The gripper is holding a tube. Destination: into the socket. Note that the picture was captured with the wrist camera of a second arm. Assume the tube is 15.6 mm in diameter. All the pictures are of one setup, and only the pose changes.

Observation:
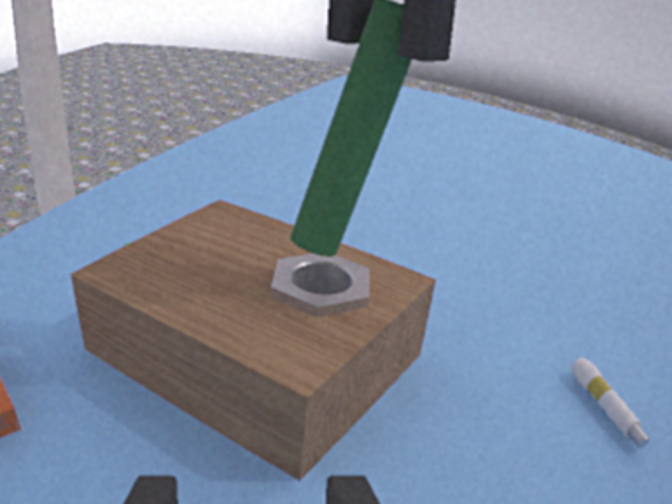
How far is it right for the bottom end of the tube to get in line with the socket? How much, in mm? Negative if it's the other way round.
+3.5

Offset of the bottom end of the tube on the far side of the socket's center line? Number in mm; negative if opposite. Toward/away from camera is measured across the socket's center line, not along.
-1.6

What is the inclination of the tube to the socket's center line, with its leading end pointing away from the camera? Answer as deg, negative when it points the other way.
-7
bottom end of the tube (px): [313, 244]
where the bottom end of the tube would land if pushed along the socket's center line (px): [311, 278]

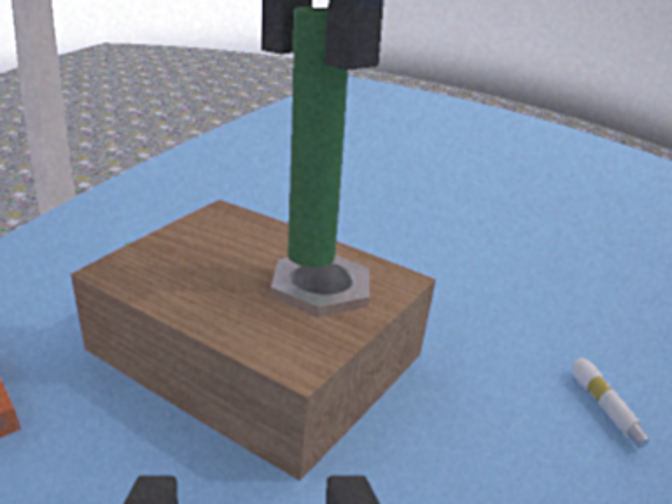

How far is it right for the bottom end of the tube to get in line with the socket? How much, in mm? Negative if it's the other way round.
+4.0

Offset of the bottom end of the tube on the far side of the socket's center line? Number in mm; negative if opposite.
+2.2

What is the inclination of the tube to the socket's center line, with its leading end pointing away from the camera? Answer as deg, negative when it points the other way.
0
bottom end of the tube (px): [311, 255]
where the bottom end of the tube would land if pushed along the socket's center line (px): [310, 272]
